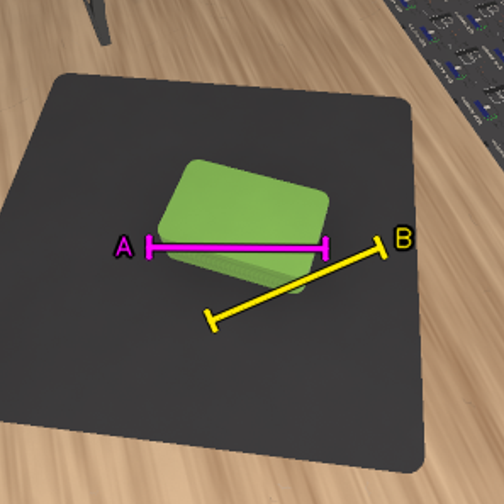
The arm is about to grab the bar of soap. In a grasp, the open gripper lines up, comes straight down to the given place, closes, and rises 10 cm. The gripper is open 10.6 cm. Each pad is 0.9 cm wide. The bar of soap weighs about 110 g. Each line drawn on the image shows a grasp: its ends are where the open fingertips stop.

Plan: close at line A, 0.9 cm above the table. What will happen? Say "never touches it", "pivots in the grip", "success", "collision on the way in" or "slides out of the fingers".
success
